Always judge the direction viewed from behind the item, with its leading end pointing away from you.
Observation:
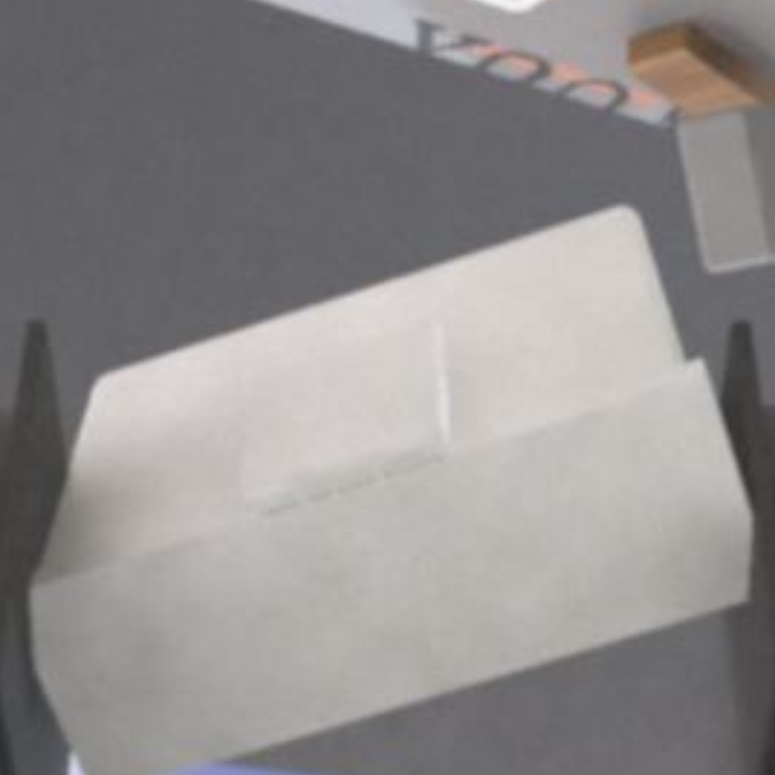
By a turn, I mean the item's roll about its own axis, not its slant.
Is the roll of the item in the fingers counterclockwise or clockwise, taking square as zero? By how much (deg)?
Counterclockwise, 19 deg
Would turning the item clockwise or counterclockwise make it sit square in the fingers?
Clockwise
